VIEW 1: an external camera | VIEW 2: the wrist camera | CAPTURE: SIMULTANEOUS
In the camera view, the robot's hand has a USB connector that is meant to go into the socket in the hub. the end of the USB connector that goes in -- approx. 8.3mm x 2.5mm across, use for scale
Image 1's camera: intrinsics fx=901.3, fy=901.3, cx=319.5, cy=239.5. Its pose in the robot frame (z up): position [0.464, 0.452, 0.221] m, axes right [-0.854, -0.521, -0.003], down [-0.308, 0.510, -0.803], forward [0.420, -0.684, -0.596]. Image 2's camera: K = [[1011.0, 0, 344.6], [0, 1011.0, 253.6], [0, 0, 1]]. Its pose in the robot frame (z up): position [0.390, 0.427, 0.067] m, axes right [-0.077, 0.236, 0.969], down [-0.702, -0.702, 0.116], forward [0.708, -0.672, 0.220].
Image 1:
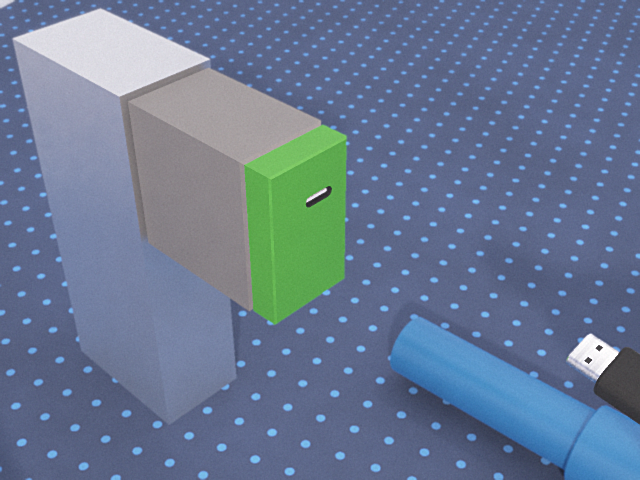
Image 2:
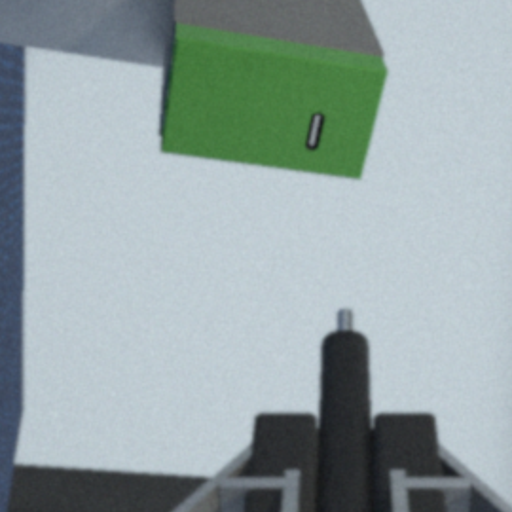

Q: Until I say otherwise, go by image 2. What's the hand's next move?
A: Swing the USB connector's rear end 7 degrees right and 3 degrees away from the camera, pivoting on its tip. Turn it 12 degrees clockwise, as seen from its rear end. Shift the USB connector 2.4 mm right and 1.2 mm away from the camera. Then guide it straight in.
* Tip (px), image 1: [577, 347]
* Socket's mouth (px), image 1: [318, 196]
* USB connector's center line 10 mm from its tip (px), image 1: [623, 378]
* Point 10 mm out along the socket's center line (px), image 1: [350, 213]
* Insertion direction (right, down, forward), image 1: [-0.72, -0.41, 0.56]
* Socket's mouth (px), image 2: [315, 131]
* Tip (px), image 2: [345, 330]
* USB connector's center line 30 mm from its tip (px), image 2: [345, 474]
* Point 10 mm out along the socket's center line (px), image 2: [320, 153]
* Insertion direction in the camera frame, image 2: [-0.13, -0.53, 0.84]
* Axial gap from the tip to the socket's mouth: 69.1 mm
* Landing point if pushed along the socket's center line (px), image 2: [302, 129]
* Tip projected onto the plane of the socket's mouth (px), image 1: [318, 206]
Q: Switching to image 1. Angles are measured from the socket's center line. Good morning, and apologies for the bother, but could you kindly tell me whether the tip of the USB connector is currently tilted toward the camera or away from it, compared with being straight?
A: Toward
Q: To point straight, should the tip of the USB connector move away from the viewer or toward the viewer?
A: away
